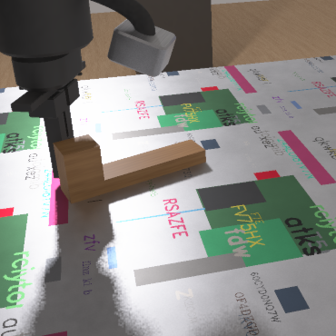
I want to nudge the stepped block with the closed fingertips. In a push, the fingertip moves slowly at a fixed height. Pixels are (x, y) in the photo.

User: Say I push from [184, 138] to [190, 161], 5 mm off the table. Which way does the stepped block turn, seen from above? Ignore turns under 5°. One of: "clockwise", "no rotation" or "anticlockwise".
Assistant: clockwise
